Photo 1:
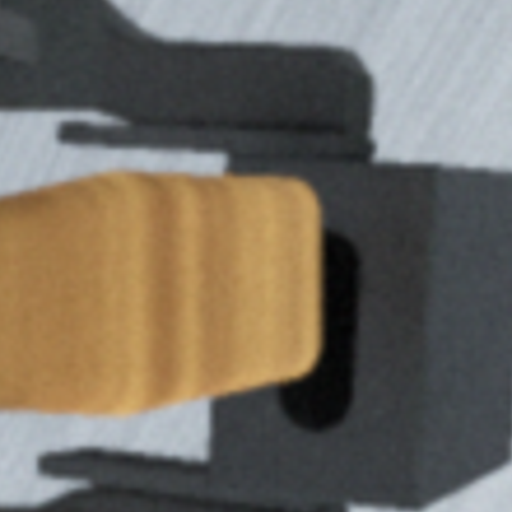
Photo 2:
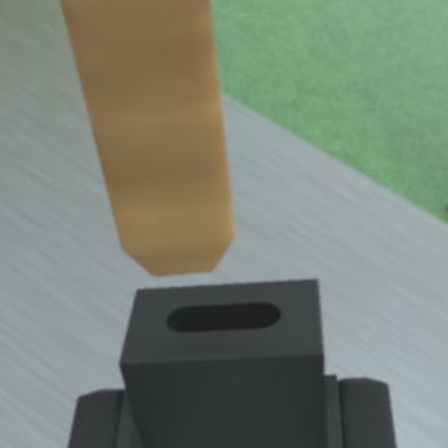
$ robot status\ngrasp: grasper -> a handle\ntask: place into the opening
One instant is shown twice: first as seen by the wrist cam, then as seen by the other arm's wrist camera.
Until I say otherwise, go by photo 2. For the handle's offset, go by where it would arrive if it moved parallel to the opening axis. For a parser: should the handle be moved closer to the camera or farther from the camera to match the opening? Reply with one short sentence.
It should be moved closer to the camera.

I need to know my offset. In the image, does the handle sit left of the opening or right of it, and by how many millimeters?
Left of it, 4.1 mm

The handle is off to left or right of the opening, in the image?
Left

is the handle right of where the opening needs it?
no

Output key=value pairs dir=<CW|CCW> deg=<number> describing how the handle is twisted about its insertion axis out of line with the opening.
dir=CCW deg=4

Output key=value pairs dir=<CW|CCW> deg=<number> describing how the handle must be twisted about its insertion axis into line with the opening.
dir=CW deg=4

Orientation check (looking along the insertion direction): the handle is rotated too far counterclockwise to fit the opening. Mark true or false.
True
